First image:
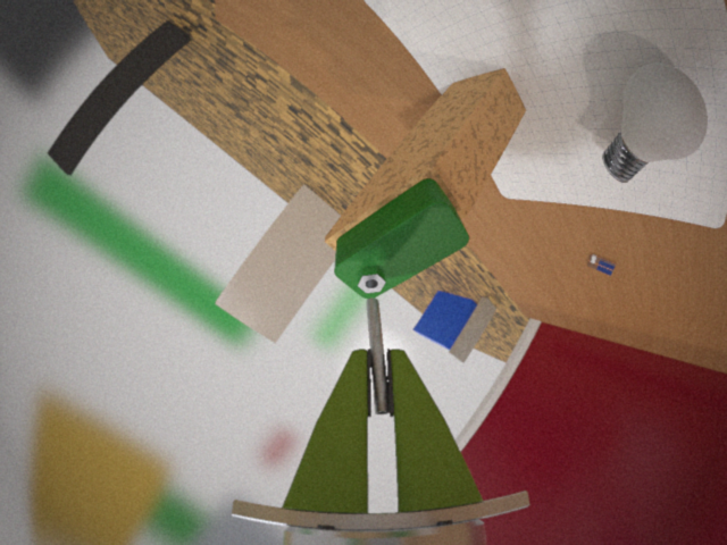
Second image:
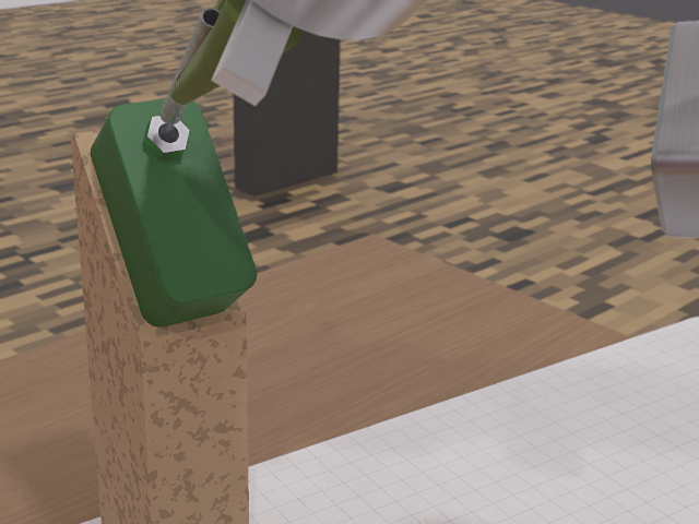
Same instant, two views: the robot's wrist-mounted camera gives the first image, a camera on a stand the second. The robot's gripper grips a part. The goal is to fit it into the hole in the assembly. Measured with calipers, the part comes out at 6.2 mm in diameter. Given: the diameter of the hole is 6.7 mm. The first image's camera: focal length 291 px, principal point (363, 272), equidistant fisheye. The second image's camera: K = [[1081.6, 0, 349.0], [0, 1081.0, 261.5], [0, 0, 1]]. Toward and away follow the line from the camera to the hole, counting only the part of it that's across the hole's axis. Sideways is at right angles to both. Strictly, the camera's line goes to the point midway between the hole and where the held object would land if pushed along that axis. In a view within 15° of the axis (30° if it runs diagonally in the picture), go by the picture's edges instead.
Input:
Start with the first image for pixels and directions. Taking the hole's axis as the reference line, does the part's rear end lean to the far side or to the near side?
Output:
far side
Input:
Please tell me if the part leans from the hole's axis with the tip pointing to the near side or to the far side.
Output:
near side
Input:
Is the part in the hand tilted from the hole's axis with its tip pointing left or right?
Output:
left
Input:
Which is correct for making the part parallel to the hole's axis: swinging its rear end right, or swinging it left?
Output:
left
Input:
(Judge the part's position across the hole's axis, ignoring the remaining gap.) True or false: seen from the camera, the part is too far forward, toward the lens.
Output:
False
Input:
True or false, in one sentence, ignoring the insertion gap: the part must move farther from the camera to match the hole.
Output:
False, it must not move farther from the camera.
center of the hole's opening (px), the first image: (371, 284)
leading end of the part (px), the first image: (372, 301)
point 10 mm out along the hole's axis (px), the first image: (372, 299)
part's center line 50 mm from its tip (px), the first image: (381, 403)
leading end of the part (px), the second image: (170, 115)
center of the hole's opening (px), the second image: (168, 133)
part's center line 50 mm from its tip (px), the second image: (209, 25)
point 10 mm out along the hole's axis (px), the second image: (178, 118)
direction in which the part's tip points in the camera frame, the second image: [-0.34, 0.34, 0.87]
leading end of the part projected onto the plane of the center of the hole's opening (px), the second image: (161, 129)
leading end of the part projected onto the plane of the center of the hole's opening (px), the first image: (371, 287)
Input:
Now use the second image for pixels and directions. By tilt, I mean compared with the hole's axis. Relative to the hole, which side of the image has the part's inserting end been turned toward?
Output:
Right
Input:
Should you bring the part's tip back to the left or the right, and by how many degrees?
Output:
The left, 4.9°
